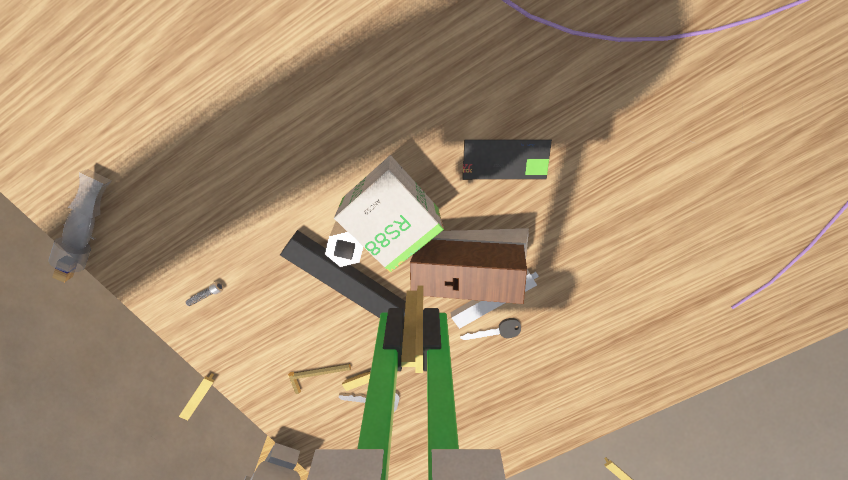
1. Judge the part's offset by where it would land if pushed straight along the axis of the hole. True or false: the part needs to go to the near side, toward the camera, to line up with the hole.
False
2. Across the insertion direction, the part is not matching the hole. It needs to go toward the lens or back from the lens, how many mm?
Back from the lens, 25 mm.
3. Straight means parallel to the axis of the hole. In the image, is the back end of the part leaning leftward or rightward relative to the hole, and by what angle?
Rightward, 9.3°
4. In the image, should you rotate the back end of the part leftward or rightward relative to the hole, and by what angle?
Leftward, 9.3°
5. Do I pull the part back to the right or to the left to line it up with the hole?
right
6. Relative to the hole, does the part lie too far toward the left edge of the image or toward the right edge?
It lies too far toward the left edge.
